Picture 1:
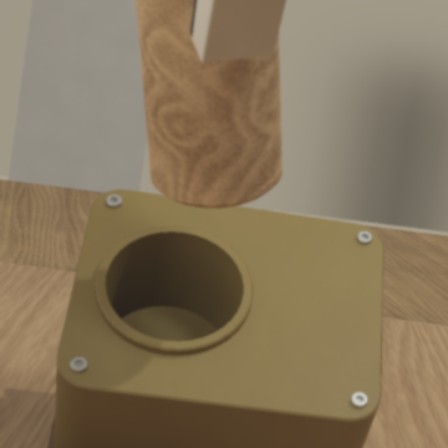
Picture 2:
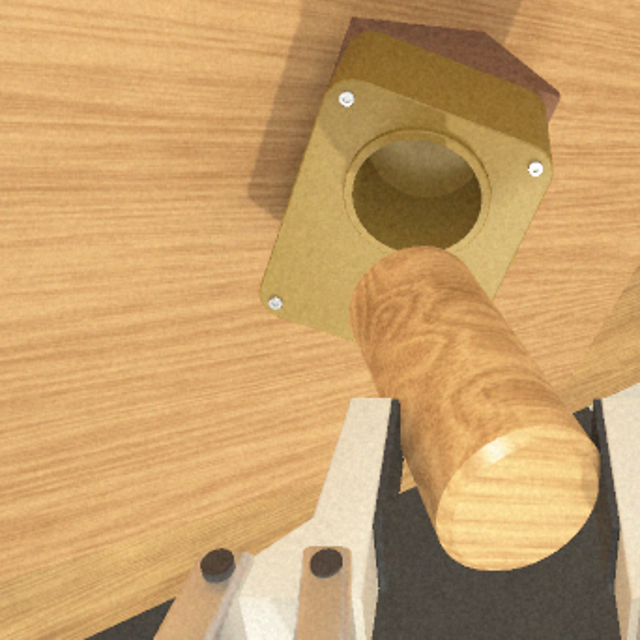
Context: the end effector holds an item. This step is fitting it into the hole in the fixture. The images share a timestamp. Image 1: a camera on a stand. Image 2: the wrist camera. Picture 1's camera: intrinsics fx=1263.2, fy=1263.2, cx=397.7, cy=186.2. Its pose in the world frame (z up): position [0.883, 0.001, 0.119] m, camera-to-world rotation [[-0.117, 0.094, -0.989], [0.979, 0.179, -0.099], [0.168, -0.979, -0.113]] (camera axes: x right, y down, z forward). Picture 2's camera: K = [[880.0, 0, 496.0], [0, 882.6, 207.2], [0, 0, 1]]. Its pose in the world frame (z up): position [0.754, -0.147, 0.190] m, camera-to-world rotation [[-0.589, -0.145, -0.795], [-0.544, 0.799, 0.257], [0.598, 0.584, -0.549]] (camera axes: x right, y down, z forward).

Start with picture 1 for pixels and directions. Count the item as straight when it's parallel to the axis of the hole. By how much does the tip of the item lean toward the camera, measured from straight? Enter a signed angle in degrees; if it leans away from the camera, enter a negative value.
19°

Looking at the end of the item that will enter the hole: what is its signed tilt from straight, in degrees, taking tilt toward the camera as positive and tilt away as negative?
19°

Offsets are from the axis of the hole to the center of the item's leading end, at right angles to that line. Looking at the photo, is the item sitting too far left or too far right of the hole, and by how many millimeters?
Too far right, 5.9 mm

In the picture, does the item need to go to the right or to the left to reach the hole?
It needs to go to the left.

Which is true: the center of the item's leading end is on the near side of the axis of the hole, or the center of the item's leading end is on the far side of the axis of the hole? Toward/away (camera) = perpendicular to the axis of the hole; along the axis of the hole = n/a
far side

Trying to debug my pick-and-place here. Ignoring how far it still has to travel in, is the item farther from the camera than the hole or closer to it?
Farther

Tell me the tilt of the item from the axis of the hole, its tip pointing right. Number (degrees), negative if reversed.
11

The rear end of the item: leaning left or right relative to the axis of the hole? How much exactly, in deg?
left, 11 degrees

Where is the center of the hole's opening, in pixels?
[175, 284]

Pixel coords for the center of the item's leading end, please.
[217, 180]

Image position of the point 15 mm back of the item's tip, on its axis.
[214, 120]

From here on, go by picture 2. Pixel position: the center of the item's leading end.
[411, 301]

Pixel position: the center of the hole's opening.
[417, 198]

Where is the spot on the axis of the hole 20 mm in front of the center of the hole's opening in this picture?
[410, 238]

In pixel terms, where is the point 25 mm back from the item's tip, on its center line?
[445, 362]

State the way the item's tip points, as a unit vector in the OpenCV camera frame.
[-0.36, -0.41, 0.84]

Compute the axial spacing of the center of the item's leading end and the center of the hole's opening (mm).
35.7 mm

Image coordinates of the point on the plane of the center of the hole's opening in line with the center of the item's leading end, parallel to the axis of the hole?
[422, 222]

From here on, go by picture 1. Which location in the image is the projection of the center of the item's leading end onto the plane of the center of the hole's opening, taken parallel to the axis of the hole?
[201, 275]

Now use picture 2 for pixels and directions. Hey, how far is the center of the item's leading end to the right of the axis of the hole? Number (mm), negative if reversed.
2.4

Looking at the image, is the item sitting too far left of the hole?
No
